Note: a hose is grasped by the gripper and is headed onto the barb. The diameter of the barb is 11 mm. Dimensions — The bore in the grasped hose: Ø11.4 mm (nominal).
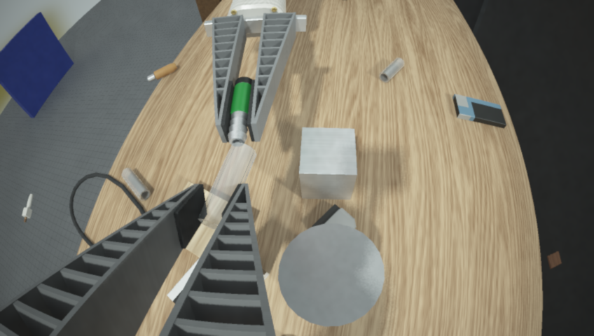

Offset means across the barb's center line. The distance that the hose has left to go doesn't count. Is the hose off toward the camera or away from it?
away
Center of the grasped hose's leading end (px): (244, 150)
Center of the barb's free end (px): (236, 142)
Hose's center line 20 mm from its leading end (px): (230, 180)
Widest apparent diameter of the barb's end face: 15 px
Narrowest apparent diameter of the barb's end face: 8 px
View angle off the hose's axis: 61 degrees
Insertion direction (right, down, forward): [-0.02, -0.88, 0.48]
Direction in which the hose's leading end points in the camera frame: [0.27, -0.83, 0.49]
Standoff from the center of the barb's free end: 2 mm
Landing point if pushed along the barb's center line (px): (244, 147)
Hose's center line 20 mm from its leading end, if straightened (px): (241, 182)
